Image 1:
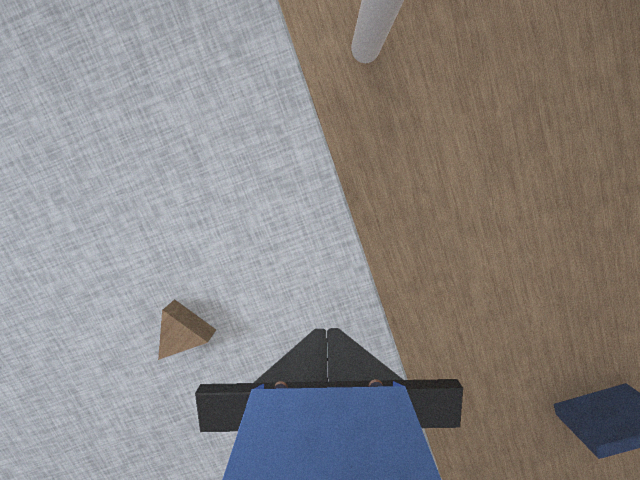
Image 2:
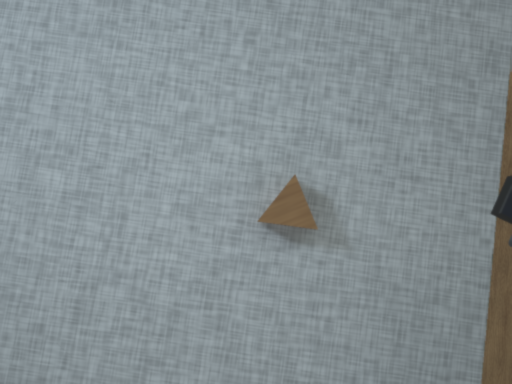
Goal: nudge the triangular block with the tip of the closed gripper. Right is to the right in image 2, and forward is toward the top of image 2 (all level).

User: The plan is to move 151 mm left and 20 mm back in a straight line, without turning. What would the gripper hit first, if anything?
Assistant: Nothing
